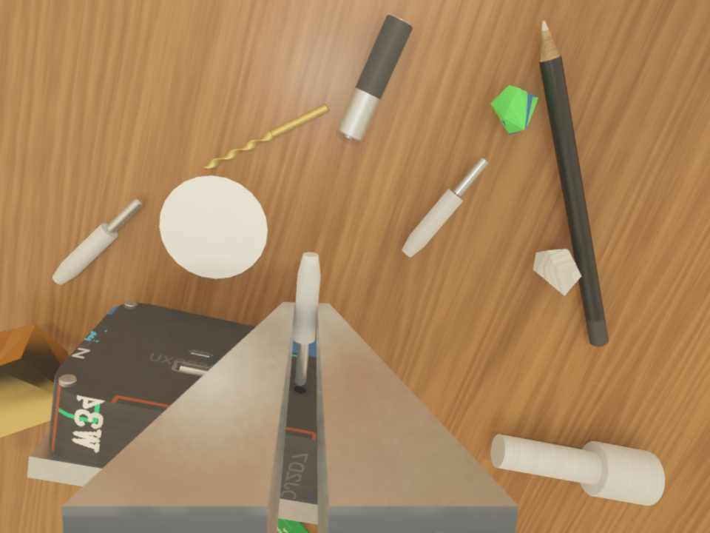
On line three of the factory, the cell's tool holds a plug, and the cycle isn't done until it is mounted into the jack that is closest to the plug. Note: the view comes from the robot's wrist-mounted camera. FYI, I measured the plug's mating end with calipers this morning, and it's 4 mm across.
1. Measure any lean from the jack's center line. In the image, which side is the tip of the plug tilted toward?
Right

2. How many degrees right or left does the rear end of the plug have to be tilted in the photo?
9° right.

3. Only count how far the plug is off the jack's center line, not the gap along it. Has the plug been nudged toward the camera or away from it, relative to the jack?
Away from it

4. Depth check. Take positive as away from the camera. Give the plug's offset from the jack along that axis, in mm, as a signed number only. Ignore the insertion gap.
+1.1
